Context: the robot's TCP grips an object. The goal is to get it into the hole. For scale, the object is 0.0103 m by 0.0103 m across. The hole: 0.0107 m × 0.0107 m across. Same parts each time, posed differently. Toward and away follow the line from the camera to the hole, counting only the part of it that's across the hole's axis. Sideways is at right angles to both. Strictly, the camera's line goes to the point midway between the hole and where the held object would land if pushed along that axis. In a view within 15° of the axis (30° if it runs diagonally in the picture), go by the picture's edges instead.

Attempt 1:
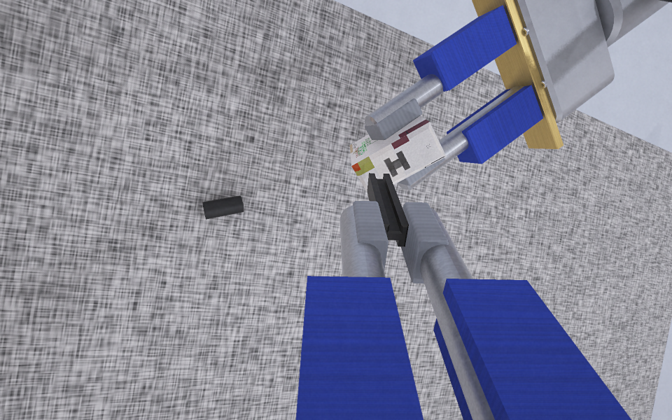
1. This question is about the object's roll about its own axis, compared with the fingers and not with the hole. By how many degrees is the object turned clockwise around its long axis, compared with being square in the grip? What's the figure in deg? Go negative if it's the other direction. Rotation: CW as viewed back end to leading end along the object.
0

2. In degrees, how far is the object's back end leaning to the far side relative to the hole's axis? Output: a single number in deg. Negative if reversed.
7
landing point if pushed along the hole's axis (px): [376, 175]

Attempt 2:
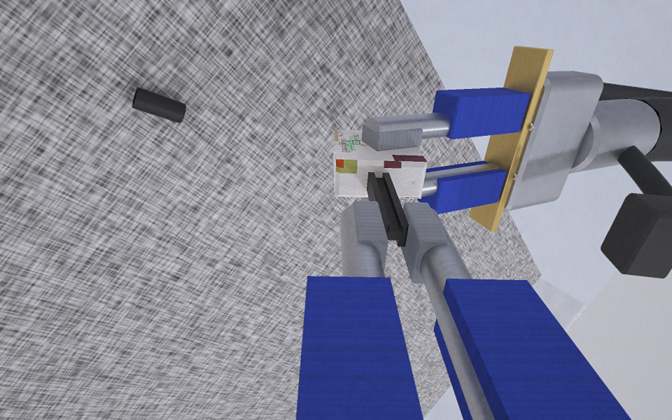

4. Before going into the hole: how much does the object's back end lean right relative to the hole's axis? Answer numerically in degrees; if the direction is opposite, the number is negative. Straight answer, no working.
0

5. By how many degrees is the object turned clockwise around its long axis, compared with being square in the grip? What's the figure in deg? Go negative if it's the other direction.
0

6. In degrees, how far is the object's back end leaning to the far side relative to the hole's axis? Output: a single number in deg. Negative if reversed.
0
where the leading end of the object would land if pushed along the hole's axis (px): [377, 181]

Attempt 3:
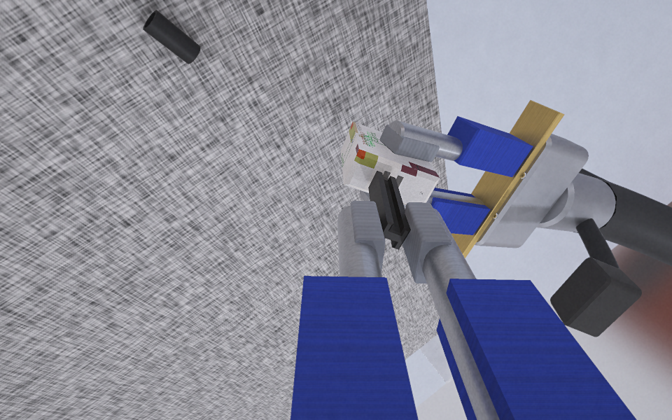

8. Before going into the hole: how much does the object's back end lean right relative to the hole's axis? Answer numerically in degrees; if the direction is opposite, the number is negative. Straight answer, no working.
-2

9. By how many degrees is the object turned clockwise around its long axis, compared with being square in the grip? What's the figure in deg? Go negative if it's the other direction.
20

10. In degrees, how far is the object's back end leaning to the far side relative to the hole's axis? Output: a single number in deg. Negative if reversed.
-1
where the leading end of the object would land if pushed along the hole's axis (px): [381, 180]

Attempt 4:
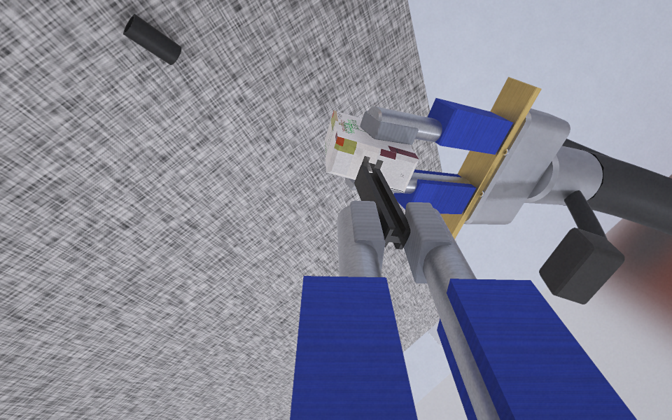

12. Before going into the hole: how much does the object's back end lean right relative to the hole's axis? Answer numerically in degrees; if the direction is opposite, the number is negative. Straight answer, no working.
5

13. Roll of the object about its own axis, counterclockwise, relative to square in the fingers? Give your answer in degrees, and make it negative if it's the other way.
-14

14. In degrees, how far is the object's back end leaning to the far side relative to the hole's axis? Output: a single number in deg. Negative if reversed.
7
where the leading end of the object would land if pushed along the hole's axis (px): [363, 165]
